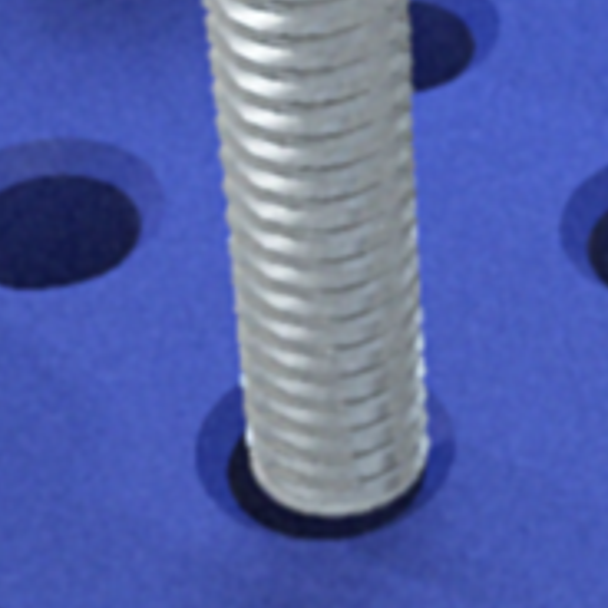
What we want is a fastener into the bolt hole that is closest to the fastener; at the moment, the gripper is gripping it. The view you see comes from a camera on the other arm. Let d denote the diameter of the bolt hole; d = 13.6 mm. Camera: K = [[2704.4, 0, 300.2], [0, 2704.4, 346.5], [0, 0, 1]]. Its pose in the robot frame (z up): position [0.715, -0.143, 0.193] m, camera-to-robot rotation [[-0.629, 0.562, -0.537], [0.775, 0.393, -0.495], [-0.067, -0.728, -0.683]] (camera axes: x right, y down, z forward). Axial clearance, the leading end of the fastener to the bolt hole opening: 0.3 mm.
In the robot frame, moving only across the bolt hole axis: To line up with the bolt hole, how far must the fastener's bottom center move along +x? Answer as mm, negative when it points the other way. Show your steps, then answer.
Move right ≈ -0.9 mm, along [-0.67, 0.74, 0.00]
Move to the far side ≈ 1.6 mm, along [-0.74, -0.67, 0.00]
x: -0.9 × -0.67 + 1.6 × -0.74 = -0.6 mm
Answer: -0.6
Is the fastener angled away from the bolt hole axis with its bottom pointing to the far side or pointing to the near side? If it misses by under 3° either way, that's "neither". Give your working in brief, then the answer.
If it were straight, the fastener would be seen about 45° from end-on
It's seen about 46° from end-on
Its rear end leans 46 - 45 = 1° to the far side, so its bottom points to the near side
Answer: neither
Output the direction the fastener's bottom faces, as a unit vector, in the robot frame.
[0.03, 0.01, -1.00]
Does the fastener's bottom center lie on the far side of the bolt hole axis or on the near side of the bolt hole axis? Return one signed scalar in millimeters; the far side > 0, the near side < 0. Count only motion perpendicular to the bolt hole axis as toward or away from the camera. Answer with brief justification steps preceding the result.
Bottom at [339, 459], bolt hole at [324, 446]
Gap along the axis ≈ 0.3 mm
Pushed straight in, it lands at [339, 462]
Its miss has a component of 17.3 px to the near side
Scale that way ≈ 10.67 px/mm
Offset = 17.3 / 10.67 = 1.6 mm
Answer: -1.6
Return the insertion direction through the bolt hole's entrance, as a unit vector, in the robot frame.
[0.00, 0.00, -1.00]
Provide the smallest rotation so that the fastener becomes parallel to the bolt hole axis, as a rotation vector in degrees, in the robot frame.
[-1, 1, 0]
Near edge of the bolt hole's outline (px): [330, 519]
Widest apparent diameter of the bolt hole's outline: 202 px
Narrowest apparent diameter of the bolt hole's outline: 143 px
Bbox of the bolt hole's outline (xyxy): [224, 376, 425, 519]
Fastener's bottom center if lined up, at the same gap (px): [324, 442]
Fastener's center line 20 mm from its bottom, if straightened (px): [320, 231]
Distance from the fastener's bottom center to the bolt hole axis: 1.8 mm
